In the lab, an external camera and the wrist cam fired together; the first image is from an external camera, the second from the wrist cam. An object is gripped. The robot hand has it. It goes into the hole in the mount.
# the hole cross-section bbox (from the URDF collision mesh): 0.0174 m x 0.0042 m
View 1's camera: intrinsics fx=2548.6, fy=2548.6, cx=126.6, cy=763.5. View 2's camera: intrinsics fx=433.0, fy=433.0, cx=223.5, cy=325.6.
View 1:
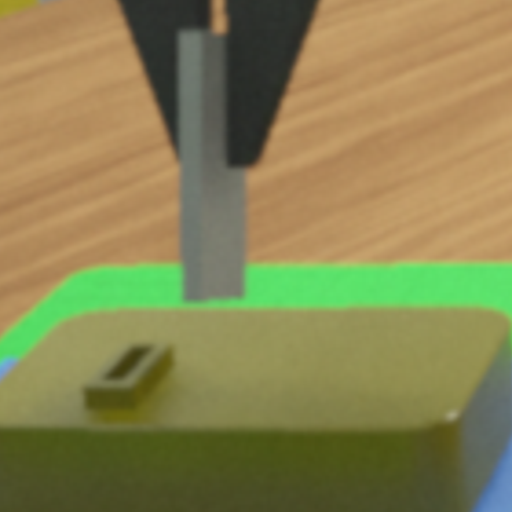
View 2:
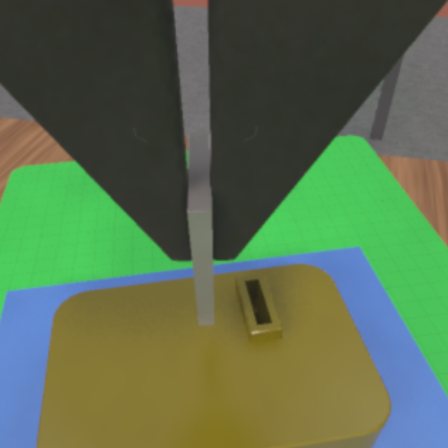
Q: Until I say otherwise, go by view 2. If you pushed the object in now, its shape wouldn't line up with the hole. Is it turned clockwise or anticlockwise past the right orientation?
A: It's turned clockwise past it.

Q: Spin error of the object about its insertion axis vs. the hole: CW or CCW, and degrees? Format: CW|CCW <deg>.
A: CW 8

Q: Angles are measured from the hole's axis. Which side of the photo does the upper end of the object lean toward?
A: The right.

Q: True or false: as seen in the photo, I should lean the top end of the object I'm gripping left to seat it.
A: True

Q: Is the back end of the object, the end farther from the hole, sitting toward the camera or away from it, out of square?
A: Toward the camera

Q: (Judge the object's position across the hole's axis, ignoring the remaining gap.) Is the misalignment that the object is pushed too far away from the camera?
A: No

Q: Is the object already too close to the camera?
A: Yes
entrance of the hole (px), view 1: [128, 362]
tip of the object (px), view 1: [213, 301]
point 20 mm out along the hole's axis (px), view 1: [114, 246]
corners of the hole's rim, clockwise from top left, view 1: [132, 345], [155, 345], [123, 380], [99, 380]
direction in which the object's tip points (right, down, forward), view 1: [0.01, 0.98, 0.21]
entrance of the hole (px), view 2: [257, 301]
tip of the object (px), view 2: [206, 295]
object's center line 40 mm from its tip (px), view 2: [200, 181]
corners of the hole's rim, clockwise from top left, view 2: [244, 280], [258, 279], [272, 323], [257, 325]
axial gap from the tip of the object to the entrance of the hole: 9 mm
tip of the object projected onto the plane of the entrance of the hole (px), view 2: [208, 319]
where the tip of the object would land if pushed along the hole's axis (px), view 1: [218, 354]

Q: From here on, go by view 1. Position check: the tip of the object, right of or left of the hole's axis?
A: right

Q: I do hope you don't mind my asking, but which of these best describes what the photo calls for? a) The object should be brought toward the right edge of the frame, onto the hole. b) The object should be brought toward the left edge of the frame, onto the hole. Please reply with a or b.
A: b
